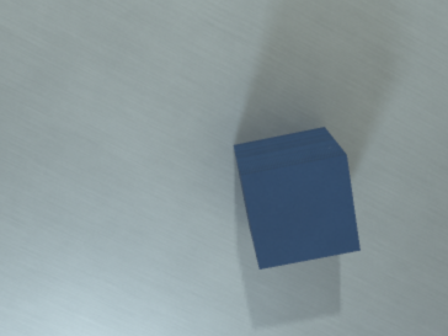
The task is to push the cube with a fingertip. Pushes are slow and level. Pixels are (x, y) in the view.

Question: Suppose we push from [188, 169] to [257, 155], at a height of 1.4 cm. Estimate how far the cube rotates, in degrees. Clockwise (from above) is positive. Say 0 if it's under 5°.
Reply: 25
